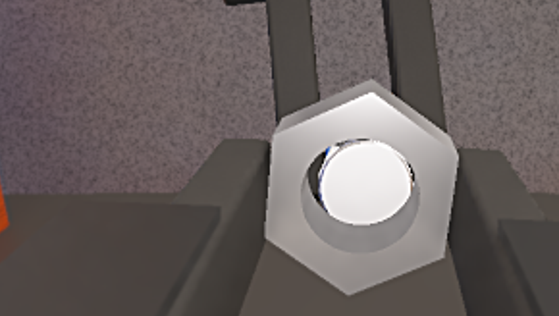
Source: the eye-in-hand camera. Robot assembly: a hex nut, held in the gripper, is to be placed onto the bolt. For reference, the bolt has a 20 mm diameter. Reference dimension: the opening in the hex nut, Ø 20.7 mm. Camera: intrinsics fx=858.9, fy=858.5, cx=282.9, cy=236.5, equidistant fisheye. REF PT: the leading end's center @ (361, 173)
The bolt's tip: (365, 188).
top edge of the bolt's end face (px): (366, 143)
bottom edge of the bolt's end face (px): (365, 232)
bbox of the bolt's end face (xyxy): [321, 143, 410, 232]
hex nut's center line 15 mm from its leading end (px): (360, 194)
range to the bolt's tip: 17.4 cm
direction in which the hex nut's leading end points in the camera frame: [0.10, -0.31, 0.94]
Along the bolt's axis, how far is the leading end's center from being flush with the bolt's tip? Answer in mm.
Hard to tell when looking along the axis: roughly 0 to 18 mm. A look from the side would settle it.
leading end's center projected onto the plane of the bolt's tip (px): (361, 168)
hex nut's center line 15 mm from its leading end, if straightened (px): (360, 183)
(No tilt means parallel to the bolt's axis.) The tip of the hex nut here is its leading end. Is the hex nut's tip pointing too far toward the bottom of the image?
No
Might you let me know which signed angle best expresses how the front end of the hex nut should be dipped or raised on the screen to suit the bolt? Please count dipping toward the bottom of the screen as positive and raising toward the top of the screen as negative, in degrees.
+7.4°
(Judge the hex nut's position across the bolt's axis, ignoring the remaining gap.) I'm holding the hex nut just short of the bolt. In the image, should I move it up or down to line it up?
down
